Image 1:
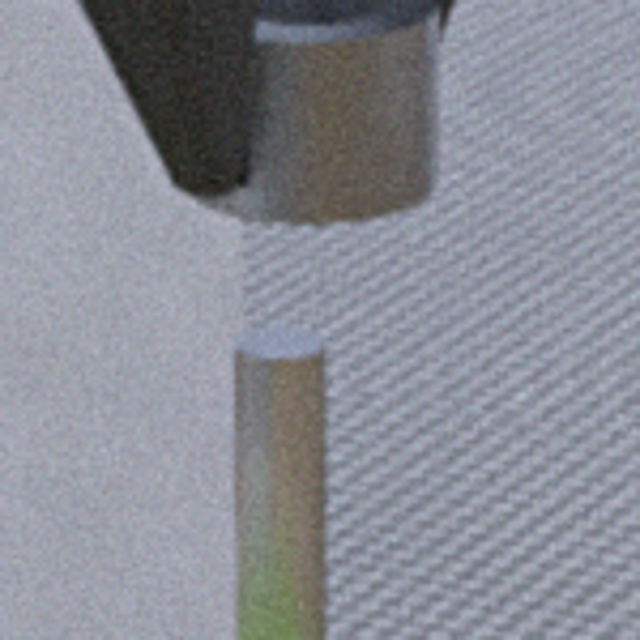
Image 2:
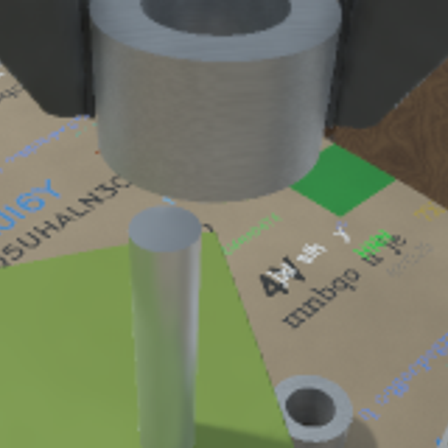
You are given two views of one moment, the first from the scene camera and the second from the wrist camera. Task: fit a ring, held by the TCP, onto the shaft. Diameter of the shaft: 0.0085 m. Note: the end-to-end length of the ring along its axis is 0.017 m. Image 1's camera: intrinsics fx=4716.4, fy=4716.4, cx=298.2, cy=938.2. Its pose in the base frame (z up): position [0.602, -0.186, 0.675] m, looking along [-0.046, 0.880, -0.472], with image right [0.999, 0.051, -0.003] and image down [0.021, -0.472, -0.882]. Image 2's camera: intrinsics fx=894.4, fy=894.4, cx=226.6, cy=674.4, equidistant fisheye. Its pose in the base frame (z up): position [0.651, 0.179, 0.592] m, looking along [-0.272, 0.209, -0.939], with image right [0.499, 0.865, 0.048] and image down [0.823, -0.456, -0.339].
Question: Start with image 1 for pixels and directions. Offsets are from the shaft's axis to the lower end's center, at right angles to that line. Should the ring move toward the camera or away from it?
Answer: toward
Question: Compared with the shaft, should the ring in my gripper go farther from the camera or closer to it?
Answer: It should go closer to the camera.
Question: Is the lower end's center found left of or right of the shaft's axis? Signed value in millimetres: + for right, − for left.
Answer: +2.7
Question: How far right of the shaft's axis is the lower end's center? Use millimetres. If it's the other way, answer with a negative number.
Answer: +2.7
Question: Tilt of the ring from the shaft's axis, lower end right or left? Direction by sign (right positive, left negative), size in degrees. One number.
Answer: 0.0
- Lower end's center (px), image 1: (309, 182)
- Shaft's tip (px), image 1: (280, 341)
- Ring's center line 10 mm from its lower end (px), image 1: (308, 75)
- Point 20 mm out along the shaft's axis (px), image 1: (279, 129)
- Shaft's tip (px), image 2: (164, 228)
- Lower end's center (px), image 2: (209, 137)
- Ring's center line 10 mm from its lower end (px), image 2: (213, 59)
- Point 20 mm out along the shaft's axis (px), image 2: (164, 87)
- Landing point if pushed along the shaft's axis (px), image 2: (205, 229)
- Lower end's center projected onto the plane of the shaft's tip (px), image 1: (309, 326)
